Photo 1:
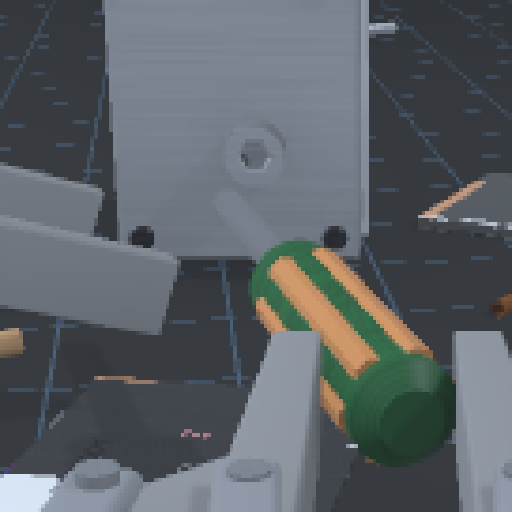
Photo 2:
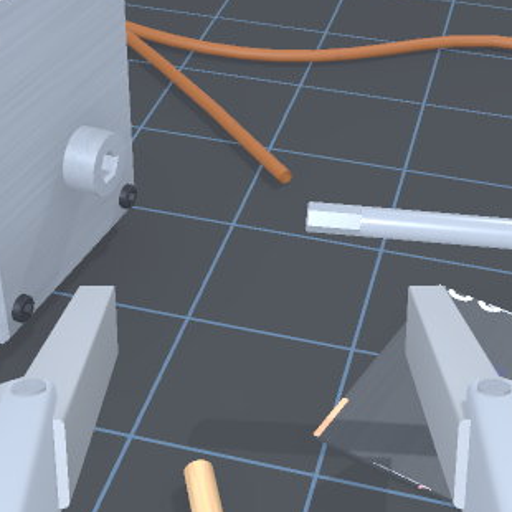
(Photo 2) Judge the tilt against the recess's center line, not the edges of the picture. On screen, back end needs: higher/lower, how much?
Lower, 9.9°
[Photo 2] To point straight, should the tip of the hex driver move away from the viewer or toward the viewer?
away
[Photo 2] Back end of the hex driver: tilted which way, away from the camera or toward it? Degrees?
Away from the camera, 15.5°
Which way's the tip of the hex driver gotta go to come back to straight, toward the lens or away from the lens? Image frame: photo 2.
Away
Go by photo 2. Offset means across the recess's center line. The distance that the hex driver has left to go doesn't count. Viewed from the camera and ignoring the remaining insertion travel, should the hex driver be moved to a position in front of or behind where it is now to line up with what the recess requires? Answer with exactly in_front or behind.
behind
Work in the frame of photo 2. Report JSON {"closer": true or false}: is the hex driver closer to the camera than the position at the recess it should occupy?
{"closer": true}
